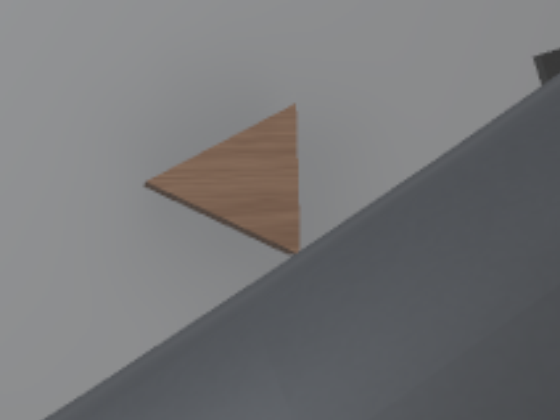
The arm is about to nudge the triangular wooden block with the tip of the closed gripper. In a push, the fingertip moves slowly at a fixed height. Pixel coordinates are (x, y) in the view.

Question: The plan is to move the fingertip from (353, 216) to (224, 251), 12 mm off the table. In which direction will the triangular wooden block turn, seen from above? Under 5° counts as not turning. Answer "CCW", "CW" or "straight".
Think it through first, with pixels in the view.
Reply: In the view, it goes mostly left.
The center of mass is at (243, 182).
The push's line passes below the center of mass.
Pushing left, below the center of mass, turns it clockwise.
Answer: CW
